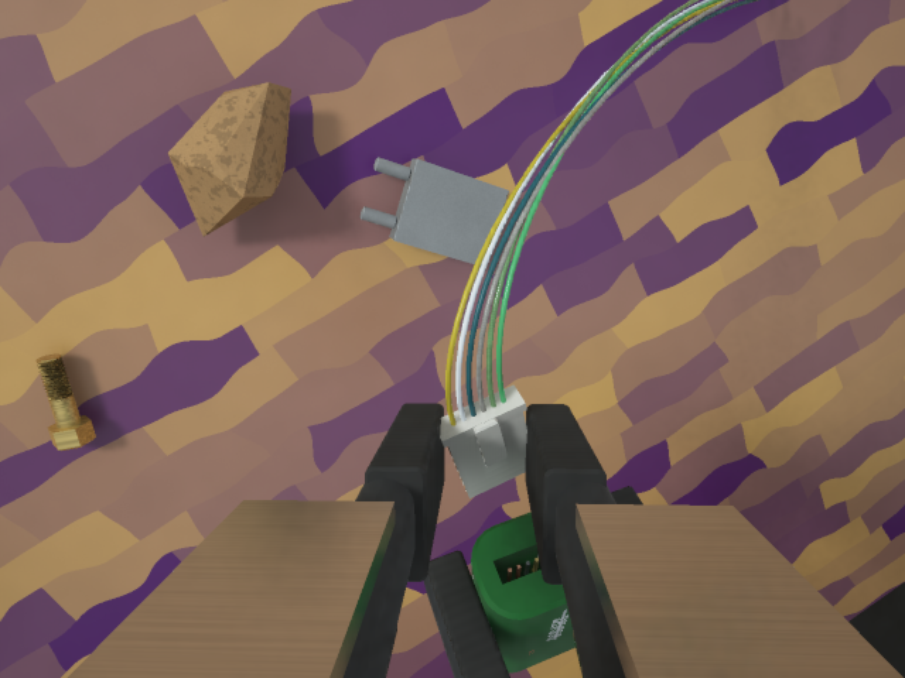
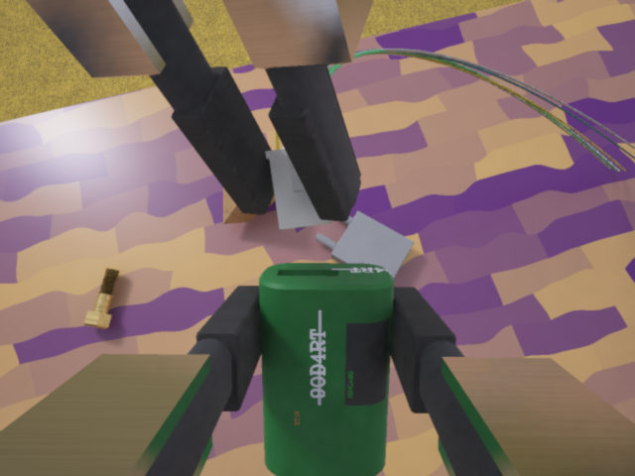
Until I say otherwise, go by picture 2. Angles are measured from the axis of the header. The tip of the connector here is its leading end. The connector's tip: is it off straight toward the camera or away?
Toward, by 9°.
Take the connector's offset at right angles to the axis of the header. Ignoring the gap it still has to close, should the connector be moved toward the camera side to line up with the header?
Yes
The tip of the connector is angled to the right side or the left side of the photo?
It is angled to the right side.
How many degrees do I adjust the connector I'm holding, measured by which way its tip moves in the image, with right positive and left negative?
-8°
